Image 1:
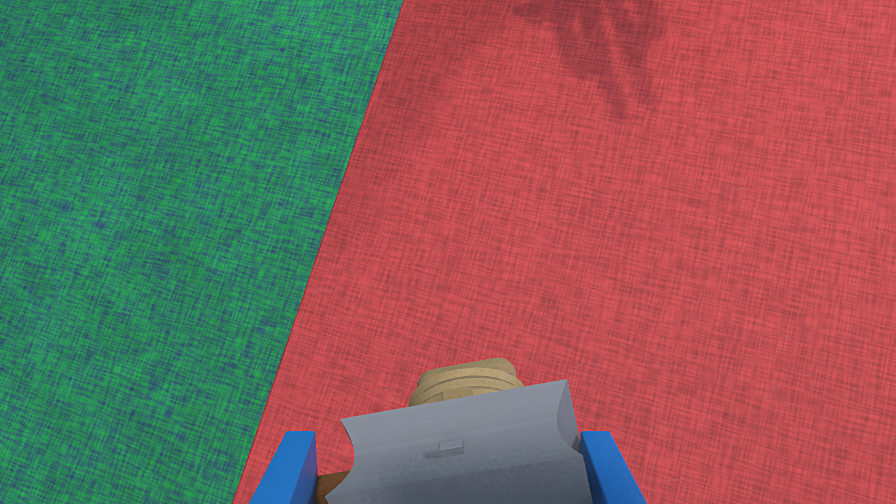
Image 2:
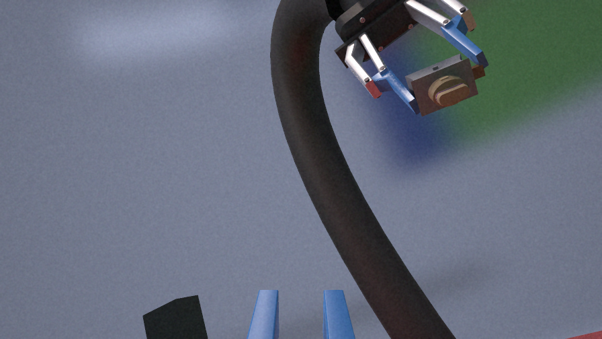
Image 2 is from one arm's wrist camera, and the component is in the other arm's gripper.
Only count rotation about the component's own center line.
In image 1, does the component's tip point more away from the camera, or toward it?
Away

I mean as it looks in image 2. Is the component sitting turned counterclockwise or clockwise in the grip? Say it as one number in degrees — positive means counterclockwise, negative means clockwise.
-14

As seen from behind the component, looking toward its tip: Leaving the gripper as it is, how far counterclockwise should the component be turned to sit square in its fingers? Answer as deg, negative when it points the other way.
-14
